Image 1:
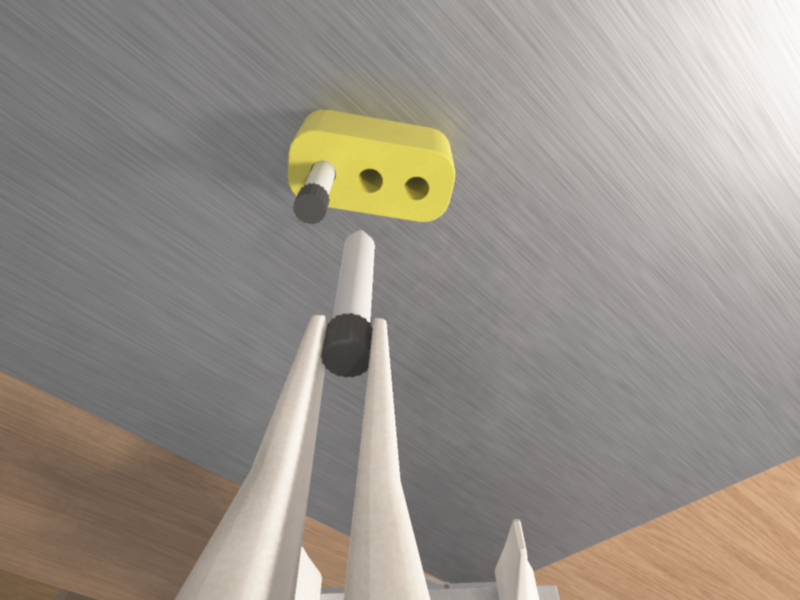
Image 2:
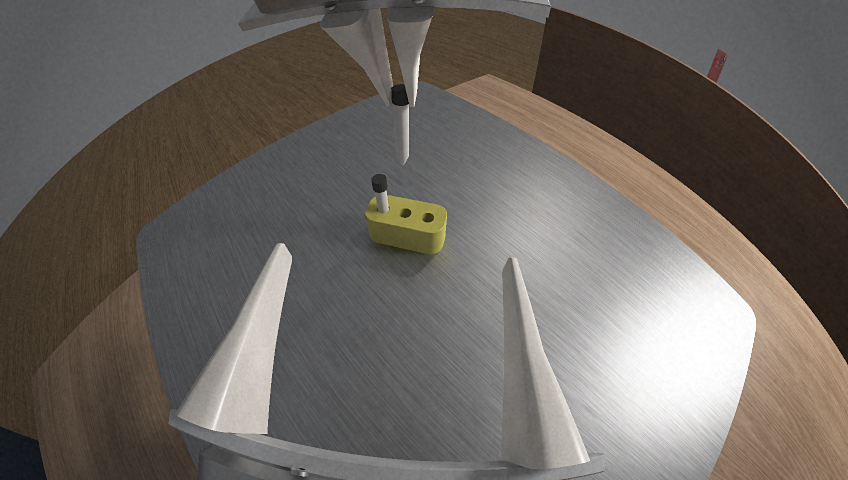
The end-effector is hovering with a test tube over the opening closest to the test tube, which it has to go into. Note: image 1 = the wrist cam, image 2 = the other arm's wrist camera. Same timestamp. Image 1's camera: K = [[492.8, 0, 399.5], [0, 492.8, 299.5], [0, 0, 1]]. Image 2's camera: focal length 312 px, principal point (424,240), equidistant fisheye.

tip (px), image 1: (360,233)
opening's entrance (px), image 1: (370,180)
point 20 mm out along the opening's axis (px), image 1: (366,204)
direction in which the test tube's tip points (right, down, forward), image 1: [-0.01, -0.58, 0.81]
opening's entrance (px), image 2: (405,212)
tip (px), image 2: (402,164)
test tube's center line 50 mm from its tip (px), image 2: (401,95)
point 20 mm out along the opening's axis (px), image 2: (403,193)
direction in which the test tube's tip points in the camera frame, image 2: [-0.03, 0.60, 0.80]
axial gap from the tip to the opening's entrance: 45 mm
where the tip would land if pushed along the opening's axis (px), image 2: (405,210)
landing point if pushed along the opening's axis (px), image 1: (370,175)
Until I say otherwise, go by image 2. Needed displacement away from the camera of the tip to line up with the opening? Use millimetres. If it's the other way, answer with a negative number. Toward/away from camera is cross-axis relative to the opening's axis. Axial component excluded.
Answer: -2
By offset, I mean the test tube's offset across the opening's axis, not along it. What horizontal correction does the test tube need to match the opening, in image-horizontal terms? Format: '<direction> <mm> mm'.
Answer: left 1 mm
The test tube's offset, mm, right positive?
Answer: 1 mm
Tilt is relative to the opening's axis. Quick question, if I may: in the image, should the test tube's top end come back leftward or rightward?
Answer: It should come back 2° leftward.
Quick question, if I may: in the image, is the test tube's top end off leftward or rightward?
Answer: It is off 2° rightward.
